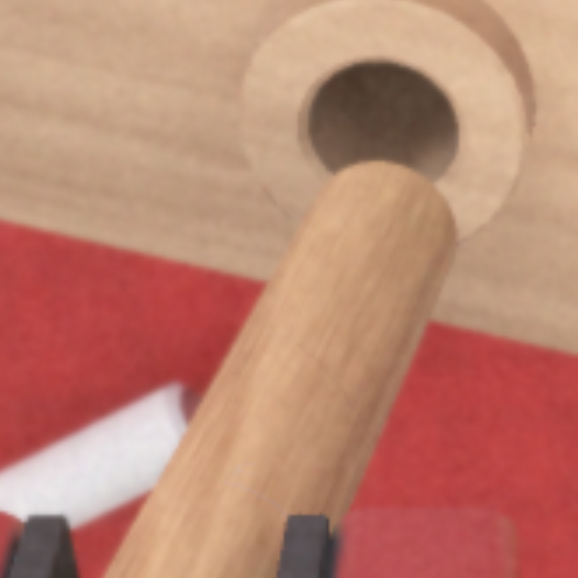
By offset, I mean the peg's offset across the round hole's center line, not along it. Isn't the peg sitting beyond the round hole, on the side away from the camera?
No
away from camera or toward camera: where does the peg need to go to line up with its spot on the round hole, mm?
away from camera, 1 mm
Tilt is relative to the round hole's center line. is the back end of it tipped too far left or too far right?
left
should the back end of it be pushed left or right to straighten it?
right
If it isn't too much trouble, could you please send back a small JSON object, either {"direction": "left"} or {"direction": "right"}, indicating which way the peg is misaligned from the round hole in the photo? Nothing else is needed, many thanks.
{"direction": "right"}
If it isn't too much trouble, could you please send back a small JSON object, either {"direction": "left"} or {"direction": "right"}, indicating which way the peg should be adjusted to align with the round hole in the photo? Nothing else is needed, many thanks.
{"direction": "left"}
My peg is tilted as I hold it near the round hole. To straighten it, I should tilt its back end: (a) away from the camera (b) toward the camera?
a
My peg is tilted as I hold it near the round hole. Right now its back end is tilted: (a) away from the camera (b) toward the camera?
b
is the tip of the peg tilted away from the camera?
yes
